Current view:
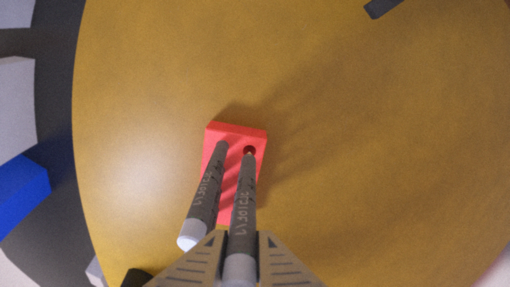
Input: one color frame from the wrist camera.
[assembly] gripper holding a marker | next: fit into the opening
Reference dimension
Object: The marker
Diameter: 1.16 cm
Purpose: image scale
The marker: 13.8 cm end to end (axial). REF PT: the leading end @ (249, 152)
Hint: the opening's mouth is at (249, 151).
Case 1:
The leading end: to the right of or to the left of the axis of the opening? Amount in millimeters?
0.0 mm
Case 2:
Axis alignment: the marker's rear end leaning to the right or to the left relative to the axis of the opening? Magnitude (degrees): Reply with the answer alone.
1° left
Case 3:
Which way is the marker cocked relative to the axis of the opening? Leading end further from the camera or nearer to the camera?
Further
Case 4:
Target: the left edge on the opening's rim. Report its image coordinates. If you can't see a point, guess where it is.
(242, 150)
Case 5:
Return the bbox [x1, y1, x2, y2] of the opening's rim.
[242, 144, 256, 157]
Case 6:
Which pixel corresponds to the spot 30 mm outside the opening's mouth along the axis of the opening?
(248, 167)
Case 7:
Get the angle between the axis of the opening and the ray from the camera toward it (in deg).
24
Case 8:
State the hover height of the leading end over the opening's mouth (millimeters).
2.1
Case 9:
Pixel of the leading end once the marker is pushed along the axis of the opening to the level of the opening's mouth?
(249, 151)
